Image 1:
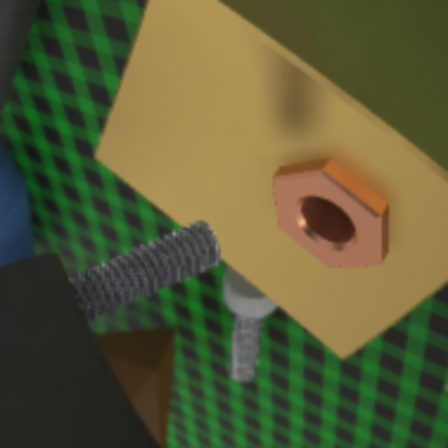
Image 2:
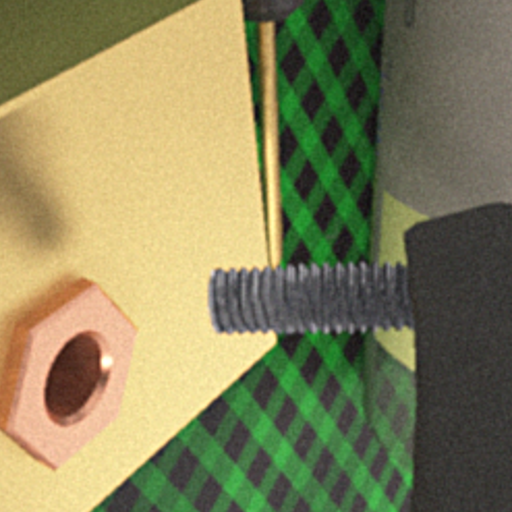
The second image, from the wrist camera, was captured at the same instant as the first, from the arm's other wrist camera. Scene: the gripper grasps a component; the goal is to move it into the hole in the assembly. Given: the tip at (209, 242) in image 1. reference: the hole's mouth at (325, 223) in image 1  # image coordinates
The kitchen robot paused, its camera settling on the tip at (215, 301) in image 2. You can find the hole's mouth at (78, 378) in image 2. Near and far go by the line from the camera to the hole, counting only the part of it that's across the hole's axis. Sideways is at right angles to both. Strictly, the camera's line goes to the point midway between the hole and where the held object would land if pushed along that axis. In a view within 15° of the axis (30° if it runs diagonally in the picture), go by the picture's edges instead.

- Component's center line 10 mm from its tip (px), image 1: (135, 274)
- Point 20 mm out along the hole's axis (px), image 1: (234, 353)
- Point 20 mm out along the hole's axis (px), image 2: (259, 468)
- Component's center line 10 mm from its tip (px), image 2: (327, 298)
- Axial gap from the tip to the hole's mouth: 8.6 mm
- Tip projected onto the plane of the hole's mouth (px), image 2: (143, 273)
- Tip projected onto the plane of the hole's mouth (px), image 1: (246, 192)
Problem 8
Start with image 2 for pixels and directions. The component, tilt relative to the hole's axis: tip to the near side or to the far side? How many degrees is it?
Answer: 15° to the near side
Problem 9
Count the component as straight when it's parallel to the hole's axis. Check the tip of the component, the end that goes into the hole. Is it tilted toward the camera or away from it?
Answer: Toward the camera
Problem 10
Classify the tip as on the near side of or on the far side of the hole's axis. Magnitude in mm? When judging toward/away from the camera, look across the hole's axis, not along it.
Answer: 3.2 mm to the far side
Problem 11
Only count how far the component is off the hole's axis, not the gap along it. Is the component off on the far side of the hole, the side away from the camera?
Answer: Yes
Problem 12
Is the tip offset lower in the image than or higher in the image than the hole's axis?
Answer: Higher
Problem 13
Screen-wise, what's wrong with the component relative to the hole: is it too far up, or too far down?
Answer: It's too far up on the screen.
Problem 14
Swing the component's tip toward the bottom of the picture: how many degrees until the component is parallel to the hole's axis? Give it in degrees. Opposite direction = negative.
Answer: -23
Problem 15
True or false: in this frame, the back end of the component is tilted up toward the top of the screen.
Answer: True
